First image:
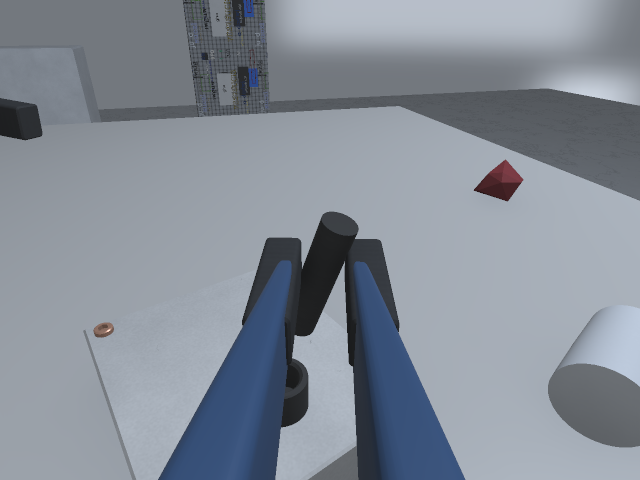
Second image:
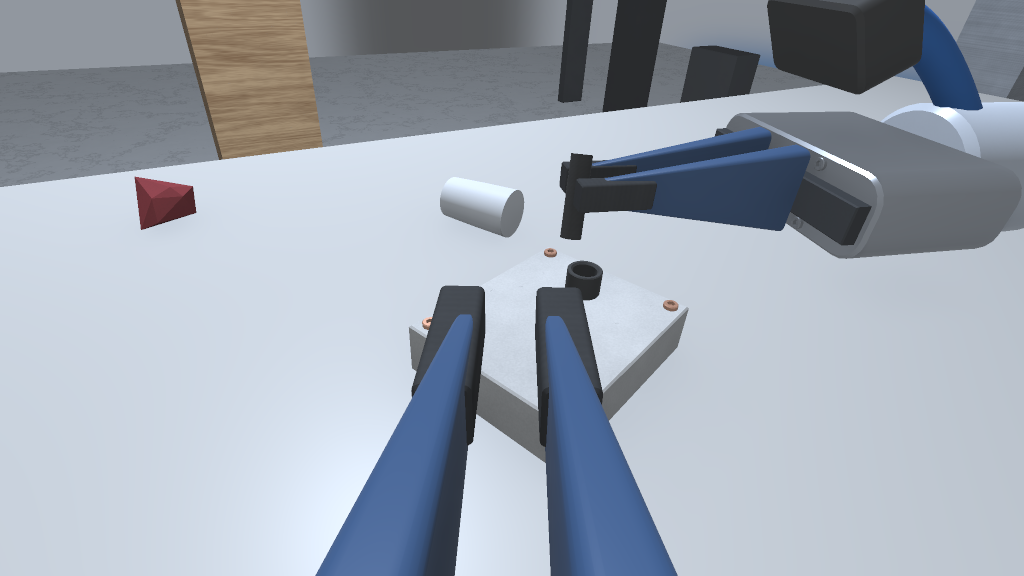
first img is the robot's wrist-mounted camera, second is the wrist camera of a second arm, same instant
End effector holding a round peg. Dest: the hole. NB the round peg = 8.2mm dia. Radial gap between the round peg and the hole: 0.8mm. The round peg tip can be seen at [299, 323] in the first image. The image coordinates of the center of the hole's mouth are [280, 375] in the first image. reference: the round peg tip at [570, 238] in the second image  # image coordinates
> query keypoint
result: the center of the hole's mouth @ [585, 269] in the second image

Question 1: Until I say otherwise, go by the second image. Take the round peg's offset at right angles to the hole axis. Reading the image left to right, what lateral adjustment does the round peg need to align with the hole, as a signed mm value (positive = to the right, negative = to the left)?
+7 mm
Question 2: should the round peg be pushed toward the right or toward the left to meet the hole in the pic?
toward the right
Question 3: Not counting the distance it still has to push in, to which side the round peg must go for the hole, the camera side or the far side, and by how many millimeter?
To the camera side, 2 mm.
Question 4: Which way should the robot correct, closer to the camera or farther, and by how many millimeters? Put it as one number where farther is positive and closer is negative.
-2 mm
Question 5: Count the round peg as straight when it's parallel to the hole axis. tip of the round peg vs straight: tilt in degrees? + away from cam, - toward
-19°
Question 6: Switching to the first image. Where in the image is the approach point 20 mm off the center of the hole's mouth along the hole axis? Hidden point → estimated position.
[276, 312]
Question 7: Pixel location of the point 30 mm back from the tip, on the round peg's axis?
[337, 229]
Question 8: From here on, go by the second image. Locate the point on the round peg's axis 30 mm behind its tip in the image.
[581, 158]
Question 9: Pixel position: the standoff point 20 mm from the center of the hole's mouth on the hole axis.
[592, 223]
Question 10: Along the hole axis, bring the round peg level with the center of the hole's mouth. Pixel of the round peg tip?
[567, 264]
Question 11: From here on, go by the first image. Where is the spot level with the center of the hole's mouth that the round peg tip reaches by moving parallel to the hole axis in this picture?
[299, 358]
